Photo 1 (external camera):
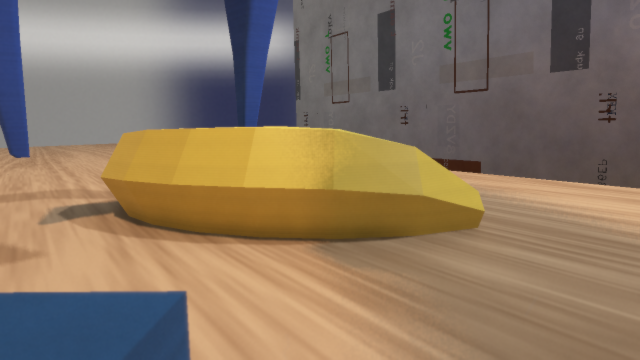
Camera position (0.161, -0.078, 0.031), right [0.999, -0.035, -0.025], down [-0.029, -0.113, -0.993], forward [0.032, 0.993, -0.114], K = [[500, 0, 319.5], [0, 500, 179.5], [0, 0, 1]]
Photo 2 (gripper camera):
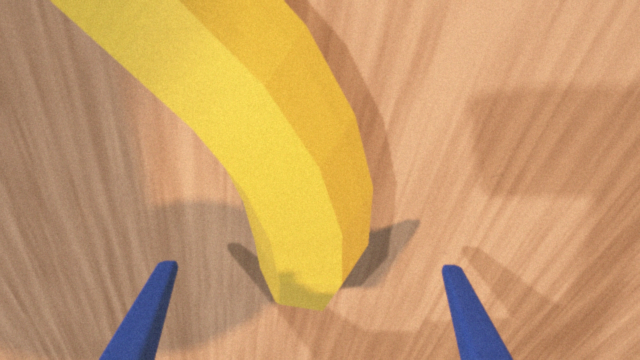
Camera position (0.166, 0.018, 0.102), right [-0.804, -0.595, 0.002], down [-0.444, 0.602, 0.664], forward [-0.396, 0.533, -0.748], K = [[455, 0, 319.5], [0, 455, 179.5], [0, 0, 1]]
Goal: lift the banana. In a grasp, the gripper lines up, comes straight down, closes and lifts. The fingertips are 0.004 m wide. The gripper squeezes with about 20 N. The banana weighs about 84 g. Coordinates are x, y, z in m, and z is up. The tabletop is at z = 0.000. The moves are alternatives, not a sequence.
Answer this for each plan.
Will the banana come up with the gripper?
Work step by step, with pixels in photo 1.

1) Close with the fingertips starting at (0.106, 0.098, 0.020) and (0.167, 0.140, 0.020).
Open fingertips: (143, 158) and (314, 147)
Their height above the table: 0.020 m
Way in: a finger hits the banana at (140, 132).
Answer: No.

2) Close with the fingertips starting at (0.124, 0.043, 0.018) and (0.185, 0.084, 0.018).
Open fingertips: (146, 181) and (375, 161)
Their height above the table: 0.018 m
Way in: clear.
The fingers overlap it by 0.012 m from their tips.
They meet a corner or a slope.
That's too steep for friction to hold.
Answer: No.

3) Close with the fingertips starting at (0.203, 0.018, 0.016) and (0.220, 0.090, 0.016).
Open fingertips: (518, 195) and (477, 163)
Their height above the table: 0.016 m
Way in: clear.
Between the pads: nothing. They close 0.009 m to the side of it.
Answer: No.

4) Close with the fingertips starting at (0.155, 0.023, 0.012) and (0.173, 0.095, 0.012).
Open fingertips: (276, 214) and (336, 175)
Their height above the table: 0.012 m
Way in: clear.
The fingers overlap it by 0.017 m from their tips.
Width at the pads: 0.032 m
Once gripped, the pads press on it head-on.
Weight: about 84 g
Center of mass: (230, 178), 0.033 m horizontally from the middle of where it's gripped
The pads can hold that.
Answer: Yes.

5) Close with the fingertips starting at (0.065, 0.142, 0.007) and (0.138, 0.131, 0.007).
Open fingertips: (82, 184) and (248, 182)
Their height above the table: 0.007 m
Way in: clear.
The fingers overlap it by 0.006 m from their tips.
They meet a corner or a slope.
That's too steep for friction to hold.
Answer: No.

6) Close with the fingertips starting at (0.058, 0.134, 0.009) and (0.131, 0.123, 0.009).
Open fingertips: (56, 182) and (227, 180)
Their height above the table: 0.009 m
Way in: clear.
The fingers overlap it by 0.012 m from their tips.
They meet a corner or a slope.
That's too steep for friction to hold.
Answer: No.
